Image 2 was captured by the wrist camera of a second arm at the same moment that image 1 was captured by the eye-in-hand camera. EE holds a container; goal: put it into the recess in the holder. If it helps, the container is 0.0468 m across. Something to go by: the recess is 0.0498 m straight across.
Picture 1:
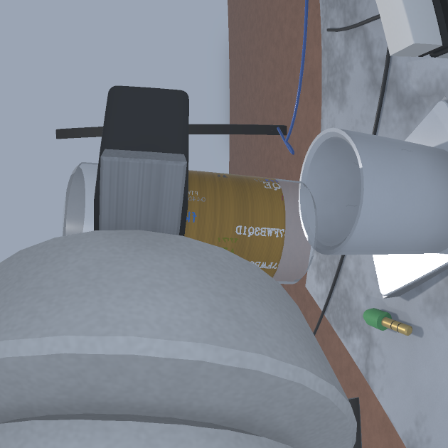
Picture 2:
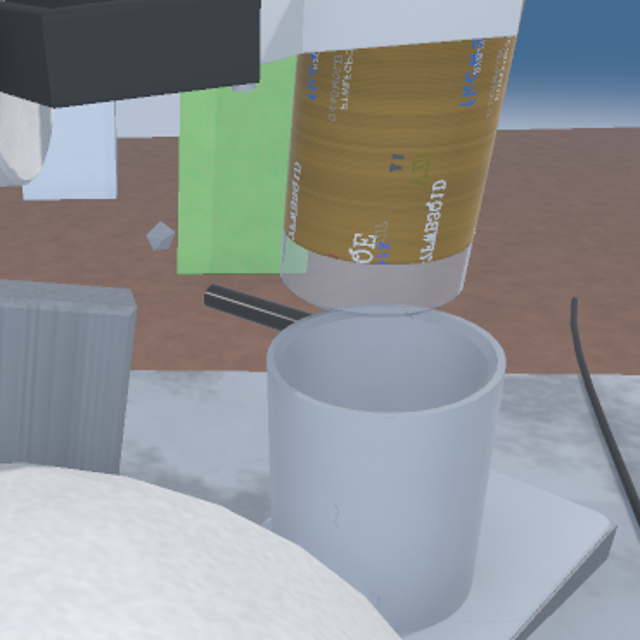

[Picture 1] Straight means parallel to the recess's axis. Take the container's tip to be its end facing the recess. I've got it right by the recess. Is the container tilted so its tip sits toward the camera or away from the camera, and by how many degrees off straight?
Tip toward the camera, 5°

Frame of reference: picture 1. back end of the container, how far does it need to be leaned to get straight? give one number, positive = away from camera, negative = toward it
-5°

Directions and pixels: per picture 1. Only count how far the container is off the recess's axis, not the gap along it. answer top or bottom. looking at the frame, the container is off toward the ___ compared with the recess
bottom

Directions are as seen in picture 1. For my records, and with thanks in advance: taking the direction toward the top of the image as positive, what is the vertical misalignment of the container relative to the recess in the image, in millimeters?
-20 mm

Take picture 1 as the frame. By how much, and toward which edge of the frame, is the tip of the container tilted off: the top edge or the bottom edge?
2° toward the bottom edge

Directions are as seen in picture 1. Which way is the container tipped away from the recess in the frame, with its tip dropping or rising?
dropping

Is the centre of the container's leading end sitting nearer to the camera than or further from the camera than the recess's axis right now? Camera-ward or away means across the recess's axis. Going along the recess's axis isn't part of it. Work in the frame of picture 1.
further

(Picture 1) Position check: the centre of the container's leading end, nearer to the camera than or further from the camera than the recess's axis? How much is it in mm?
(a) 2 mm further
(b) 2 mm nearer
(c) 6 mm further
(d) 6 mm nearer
c
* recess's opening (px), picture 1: [326, 191]
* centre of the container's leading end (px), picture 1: [297, 232]
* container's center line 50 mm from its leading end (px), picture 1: [189, 224]
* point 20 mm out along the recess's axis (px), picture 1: [287, 187]
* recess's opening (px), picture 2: [381, 354]
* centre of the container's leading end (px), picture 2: [368, 281]
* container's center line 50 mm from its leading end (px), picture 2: [396, 85]
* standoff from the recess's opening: 11 mm
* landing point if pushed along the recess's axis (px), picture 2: [366, 317]
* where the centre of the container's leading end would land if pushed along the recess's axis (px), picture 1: [318, 233]

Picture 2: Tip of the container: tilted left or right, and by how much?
Left by 5°

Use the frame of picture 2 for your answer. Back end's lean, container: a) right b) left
a

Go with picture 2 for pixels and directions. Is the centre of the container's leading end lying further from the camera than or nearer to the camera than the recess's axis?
further

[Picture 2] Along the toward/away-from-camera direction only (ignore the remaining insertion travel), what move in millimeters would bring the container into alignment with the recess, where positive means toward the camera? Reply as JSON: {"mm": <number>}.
{"mm": 20}
